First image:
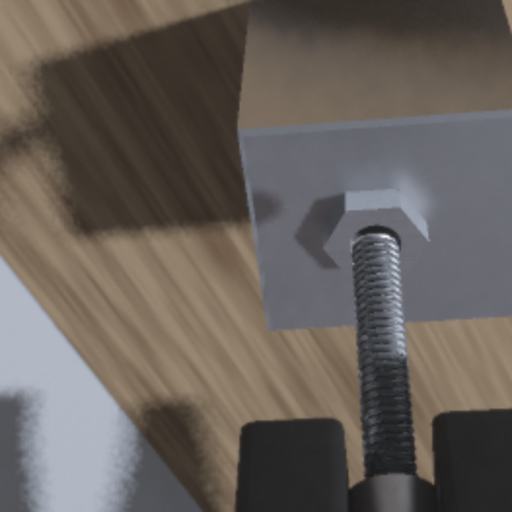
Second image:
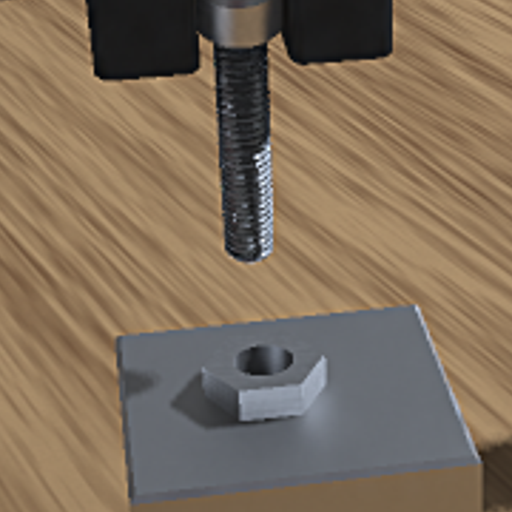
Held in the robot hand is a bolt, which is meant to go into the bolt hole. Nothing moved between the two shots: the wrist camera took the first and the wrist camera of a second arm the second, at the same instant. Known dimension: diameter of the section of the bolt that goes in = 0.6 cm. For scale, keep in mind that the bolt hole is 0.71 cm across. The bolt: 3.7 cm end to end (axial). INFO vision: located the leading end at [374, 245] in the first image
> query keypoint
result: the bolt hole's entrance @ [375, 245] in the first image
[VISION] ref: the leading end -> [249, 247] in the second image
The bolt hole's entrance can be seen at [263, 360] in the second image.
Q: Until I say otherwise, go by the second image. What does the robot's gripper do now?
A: Tilt the bolt's rear end 15 degrees away from the viewer, pivoting on its leading end. Shift the bolt 1 mm to the right and 9 mm toward the viewer. Then slide it straight in.
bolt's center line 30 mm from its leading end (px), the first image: [391, 475]
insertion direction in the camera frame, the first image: [0.02, -0.55, 0.83]
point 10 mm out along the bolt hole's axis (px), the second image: [258, 285]
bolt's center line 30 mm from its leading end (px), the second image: [240, 36]
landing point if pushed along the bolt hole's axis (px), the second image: [254, 324]
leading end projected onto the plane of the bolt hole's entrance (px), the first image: [371, 194]

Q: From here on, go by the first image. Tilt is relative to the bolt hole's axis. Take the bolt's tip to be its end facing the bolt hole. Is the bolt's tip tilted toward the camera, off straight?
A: Yes.
